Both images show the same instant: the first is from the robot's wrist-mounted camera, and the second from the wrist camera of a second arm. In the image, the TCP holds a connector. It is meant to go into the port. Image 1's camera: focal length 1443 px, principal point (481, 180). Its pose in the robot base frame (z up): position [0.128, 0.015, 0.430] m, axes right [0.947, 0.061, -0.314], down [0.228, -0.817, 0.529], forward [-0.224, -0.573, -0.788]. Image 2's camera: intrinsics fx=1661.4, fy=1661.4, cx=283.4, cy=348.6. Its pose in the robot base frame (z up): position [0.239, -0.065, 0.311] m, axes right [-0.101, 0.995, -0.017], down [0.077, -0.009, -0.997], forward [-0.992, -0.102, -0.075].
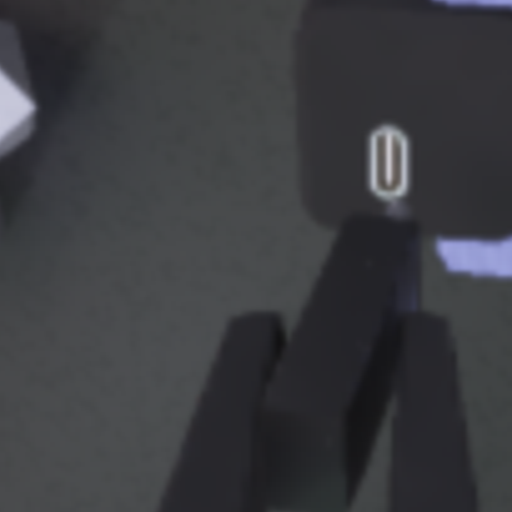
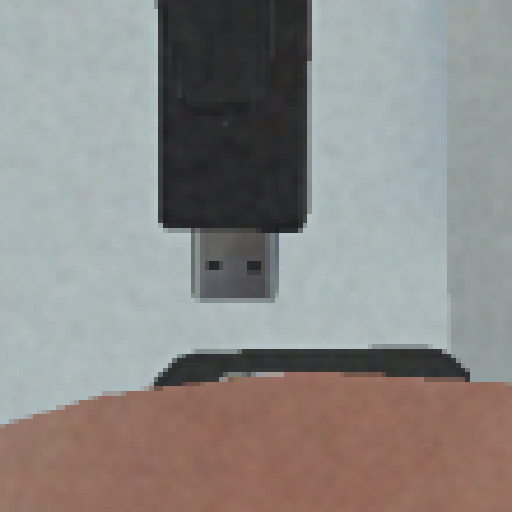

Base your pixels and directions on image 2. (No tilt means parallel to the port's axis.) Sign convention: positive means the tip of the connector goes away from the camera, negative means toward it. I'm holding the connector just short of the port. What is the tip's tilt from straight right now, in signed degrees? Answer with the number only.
-6.0
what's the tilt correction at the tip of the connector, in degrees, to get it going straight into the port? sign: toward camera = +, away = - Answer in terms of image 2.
-6.0°
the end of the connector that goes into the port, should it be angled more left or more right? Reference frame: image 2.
right
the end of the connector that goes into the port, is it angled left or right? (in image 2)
left
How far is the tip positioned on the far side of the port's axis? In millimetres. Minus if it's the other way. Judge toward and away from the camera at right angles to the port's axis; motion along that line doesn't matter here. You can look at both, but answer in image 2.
-2
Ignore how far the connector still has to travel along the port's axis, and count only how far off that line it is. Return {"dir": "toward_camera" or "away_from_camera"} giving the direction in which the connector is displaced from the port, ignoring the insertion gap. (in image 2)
{"dir": "toward_camera"}
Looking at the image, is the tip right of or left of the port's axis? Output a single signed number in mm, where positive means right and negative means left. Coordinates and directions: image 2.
-3
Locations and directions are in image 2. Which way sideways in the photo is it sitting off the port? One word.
left
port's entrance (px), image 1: (388, 163)
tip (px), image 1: (398, 229)
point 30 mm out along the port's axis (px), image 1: (353, 327)
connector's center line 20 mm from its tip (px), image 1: (355, 335)
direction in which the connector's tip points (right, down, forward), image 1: [0.17, -0.52, 0.84]
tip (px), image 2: (234, 297)
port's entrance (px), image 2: (269, 381)
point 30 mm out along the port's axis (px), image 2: (254, 74)
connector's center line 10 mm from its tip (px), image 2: (234, 192)
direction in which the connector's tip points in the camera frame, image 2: [-0.01, 0.98, 0.22]
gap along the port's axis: 9 mm
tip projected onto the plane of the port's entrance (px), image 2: (239, 389)
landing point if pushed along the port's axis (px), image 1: (407, 183)
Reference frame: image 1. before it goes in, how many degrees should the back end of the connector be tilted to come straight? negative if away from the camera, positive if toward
-1.6°
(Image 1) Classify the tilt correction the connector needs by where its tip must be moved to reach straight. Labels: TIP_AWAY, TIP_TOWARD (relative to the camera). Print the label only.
TIP_TOWARD
